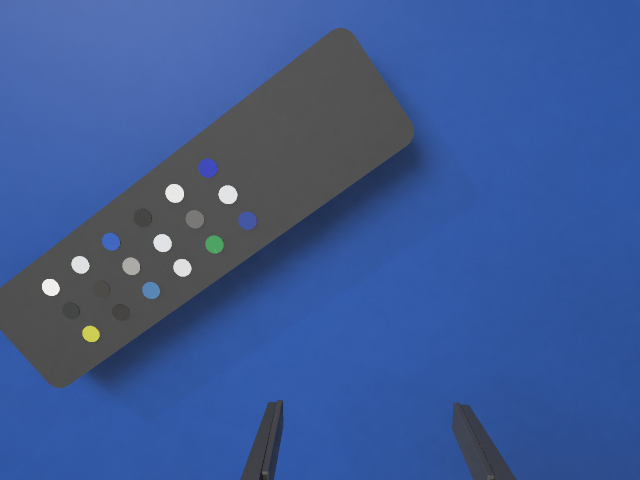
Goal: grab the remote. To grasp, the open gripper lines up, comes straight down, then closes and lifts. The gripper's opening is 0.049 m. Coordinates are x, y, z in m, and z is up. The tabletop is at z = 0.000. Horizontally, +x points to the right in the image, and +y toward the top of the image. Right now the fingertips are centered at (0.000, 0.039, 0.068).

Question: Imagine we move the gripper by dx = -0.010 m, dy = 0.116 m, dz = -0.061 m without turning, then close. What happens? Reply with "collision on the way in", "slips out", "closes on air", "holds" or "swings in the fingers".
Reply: slips out
